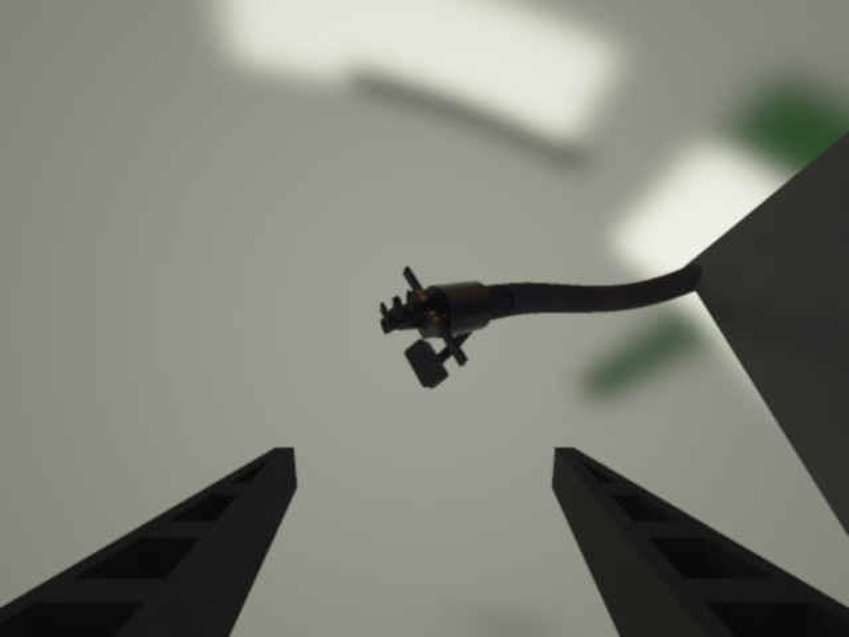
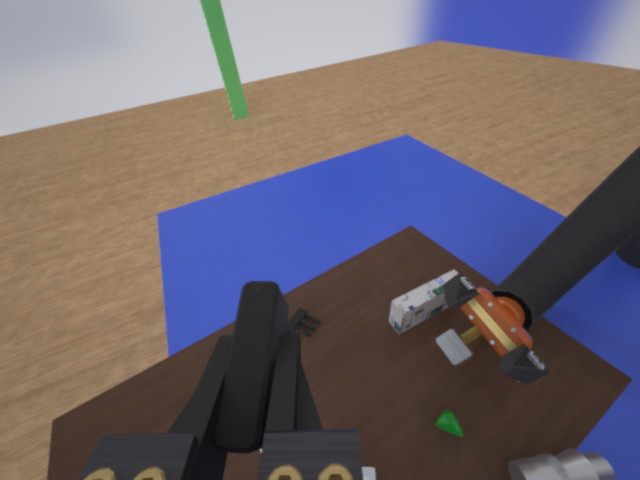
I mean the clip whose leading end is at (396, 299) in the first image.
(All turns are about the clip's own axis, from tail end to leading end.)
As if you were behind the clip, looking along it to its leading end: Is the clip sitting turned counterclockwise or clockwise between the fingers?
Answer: clockwise
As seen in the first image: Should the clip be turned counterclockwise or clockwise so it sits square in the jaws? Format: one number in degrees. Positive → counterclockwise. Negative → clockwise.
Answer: -3
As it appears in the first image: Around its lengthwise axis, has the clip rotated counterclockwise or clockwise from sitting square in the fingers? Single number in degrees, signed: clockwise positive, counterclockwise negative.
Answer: -3
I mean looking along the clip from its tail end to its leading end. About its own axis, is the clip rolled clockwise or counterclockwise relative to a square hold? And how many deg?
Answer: 3° clockwise
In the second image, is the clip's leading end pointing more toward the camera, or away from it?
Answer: away
